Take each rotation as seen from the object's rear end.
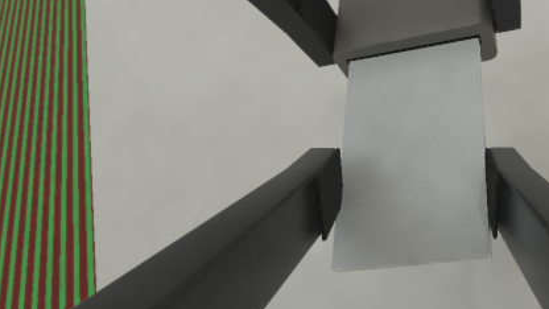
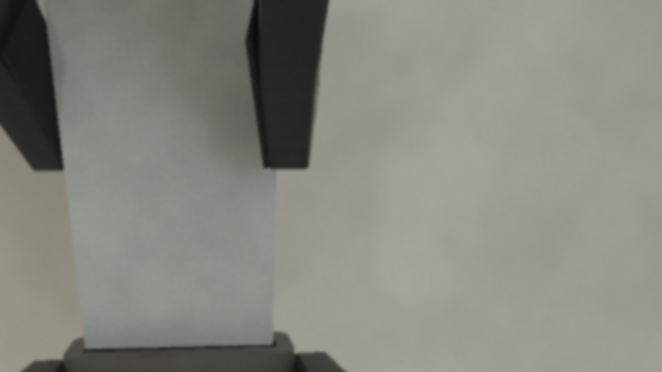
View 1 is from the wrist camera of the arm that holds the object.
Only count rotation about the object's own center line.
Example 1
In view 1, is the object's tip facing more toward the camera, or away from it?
away

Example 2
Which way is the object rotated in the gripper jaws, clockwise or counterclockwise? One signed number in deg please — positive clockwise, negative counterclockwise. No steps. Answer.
-16

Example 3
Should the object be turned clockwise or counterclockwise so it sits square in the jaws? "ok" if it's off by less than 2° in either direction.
clockwise
